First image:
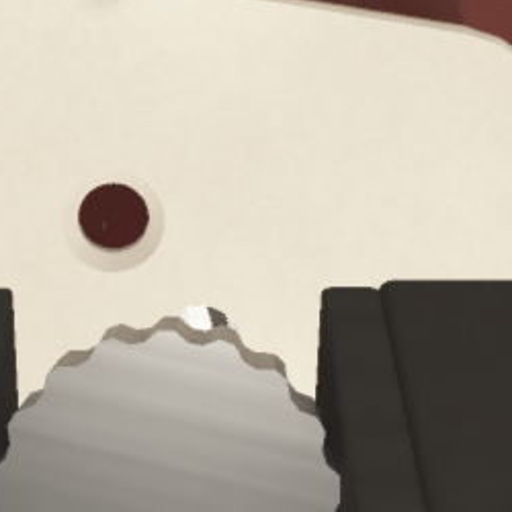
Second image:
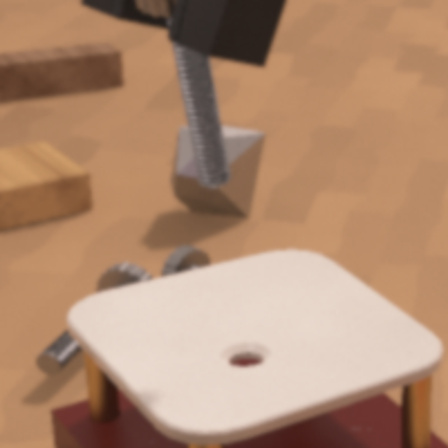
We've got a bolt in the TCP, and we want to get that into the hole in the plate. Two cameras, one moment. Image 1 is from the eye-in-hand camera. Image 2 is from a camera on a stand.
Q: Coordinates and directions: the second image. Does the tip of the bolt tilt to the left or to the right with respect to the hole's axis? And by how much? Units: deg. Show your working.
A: Tip at (215, 180)
20 mm back along its center line: (193, 63)
If it were straight, that would be at (209, 54)
The difference has a component of 16.7 px to the left
At about 7.2 px/mm, that's 16.7 / 7.2 = 2.3 mm
Its tail end leans asin(2.3 / 20) = 7° that way, so its tip points to the right
=> right, 7°

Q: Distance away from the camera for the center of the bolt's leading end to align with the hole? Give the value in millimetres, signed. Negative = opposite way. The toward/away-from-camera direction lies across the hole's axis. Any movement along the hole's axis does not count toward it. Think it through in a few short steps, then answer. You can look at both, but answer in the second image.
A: The second image: tip at (215, 180), hole at (246, 354)
The first image: tip at (199, 348), hole at (113, 221)
Let g be the gap along the axis, d the offset away from the second image's camera, and s the offset to the right in the second image
s ≈ -3.6 mm
In the second image it looks 26.9 mm out along the axis: 0.87 g + 0.49 d = 26.9
In the first image it looks 5.7 mm across the axis (right is positive): 0.89 d - 0.46 s = 5.7
Solving: g = 28.4 mm, d = 4.5 mm
=> -4.5

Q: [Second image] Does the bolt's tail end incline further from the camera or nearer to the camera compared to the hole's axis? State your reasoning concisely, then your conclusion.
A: If it were straight, the bolt would be seen about 68° from end-on
It's seen about 59° from end-on
Its tail end leans 68 - 59 = 9° nearer to the camera, so its tip points further from the camera
=> nearer

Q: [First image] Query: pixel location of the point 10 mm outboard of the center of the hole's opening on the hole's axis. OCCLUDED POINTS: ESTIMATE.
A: (108, 260)

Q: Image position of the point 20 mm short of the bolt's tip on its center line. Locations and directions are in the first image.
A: (183, 426)

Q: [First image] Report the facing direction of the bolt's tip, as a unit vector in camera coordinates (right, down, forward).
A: [0.05, 0.10, 0.99]

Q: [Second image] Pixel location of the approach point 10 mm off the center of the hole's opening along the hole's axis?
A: (244, 298)

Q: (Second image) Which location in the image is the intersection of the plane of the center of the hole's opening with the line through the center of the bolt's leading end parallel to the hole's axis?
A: (222, 342)

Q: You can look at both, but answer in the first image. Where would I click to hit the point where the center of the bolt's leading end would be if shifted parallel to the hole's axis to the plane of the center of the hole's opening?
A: (190, 216)

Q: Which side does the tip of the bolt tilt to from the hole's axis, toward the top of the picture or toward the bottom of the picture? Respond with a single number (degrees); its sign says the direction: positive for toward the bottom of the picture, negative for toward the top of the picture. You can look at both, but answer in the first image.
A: 11

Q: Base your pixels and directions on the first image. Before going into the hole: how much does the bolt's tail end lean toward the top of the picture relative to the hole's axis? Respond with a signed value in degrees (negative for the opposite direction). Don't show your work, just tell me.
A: 11

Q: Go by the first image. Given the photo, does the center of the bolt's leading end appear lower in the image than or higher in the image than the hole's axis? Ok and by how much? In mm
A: higher, 0.3 mm
